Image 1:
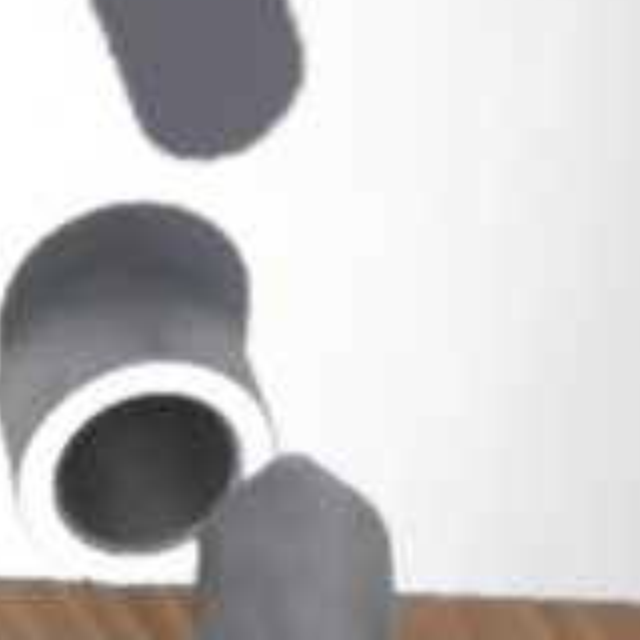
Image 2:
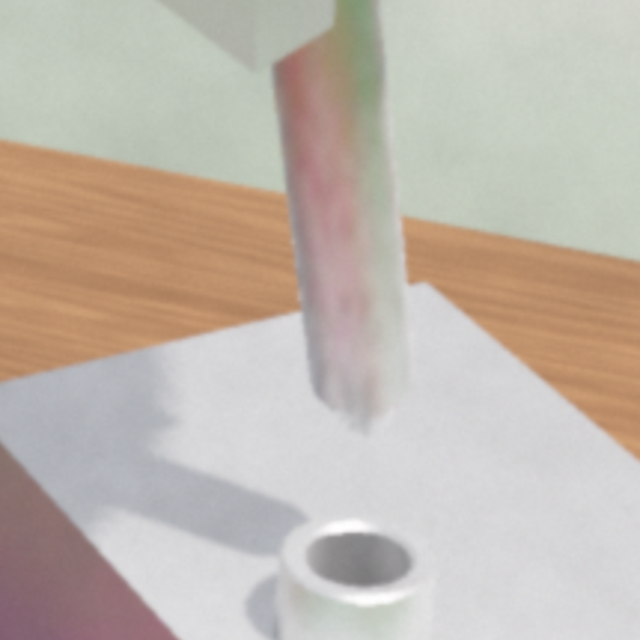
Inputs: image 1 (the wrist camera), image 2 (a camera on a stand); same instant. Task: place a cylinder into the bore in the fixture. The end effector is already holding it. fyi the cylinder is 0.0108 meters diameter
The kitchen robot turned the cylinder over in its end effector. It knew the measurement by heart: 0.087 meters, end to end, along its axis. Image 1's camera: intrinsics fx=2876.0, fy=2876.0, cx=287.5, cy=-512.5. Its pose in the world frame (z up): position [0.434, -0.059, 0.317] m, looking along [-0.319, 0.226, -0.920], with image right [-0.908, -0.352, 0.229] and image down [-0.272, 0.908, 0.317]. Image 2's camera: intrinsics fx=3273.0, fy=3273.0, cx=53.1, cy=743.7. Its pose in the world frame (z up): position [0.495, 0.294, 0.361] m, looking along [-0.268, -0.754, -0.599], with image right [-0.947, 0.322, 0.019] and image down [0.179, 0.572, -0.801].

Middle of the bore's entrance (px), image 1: (148, 474)
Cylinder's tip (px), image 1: (292, 477)
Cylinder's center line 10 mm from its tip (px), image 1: (295, 597)
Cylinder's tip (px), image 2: (368, 425)
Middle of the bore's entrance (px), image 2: (358, 554)
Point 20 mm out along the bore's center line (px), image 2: (373, 387)
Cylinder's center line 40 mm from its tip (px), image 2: (332, 103)
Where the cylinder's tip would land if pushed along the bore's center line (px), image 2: (361, 507)
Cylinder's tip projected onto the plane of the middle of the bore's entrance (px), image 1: (254, 371)
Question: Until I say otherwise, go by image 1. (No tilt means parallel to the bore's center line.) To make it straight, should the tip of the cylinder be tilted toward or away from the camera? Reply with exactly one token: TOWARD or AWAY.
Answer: TOWARD
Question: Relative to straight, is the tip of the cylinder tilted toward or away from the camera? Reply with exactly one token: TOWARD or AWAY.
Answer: AWAY
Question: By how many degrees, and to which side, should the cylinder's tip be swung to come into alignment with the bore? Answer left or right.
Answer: 12 degrees, left
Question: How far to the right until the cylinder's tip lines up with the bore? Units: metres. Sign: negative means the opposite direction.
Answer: -0.0079
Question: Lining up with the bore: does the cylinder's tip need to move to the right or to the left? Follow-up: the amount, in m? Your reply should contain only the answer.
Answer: Left, 0.0079 m
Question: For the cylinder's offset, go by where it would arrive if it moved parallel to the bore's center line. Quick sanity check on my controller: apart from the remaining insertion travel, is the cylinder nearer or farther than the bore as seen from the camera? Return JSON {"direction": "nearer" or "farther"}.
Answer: {"direction": "nearer"}
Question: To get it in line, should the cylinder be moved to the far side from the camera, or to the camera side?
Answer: To the far side from the camera, 4.5 mm.
